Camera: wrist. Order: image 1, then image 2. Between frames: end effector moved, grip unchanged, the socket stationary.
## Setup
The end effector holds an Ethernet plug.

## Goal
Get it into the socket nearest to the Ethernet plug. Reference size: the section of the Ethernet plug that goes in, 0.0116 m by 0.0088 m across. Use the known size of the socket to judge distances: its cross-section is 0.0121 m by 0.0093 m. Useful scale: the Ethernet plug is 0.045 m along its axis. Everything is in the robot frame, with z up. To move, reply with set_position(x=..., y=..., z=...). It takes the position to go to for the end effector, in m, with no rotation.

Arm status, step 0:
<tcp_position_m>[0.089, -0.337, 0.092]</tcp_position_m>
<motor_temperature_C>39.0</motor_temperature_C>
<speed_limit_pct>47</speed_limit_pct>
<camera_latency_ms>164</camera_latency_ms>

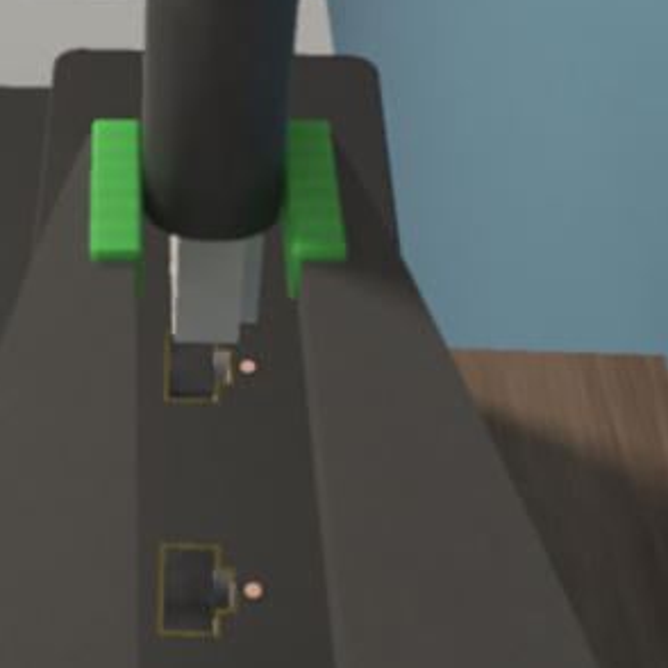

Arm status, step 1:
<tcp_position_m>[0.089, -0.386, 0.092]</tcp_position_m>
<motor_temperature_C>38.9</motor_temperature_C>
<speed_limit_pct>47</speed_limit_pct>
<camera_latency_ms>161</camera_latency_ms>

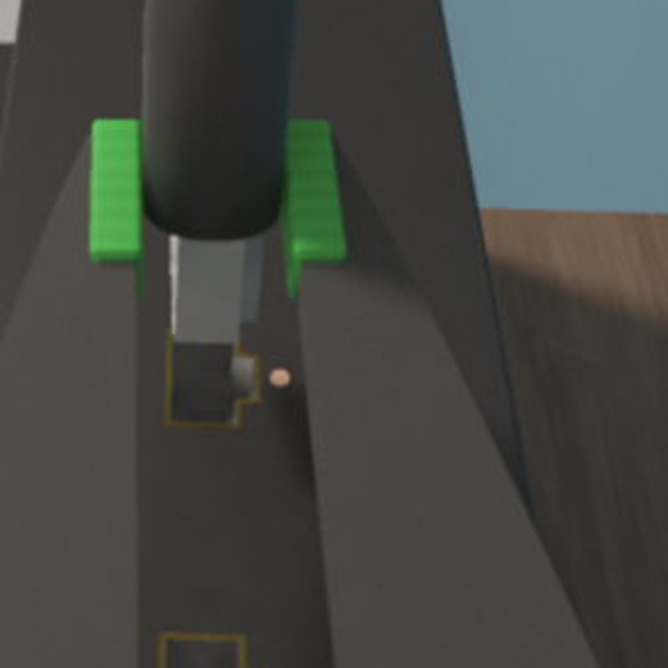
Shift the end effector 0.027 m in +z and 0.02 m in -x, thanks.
set_position(x=0.069, y=-0.386, z=0.119)

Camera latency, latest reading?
161 ms
